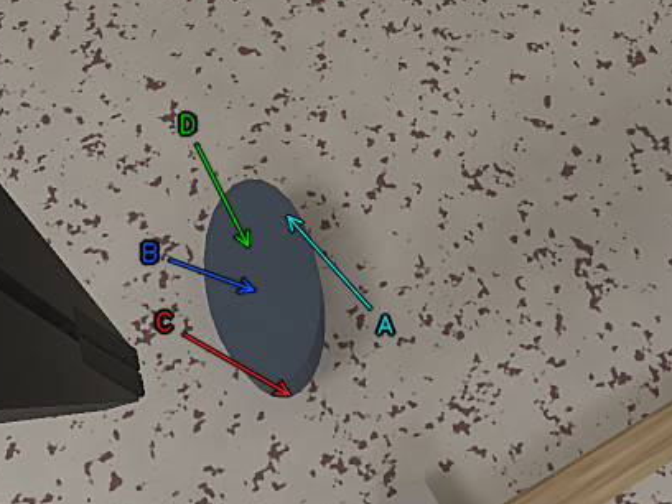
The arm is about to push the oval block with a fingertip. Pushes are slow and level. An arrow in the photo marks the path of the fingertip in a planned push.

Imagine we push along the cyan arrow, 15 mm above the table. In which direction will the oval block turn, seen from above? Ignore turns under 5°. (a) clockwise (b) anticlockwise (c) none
b
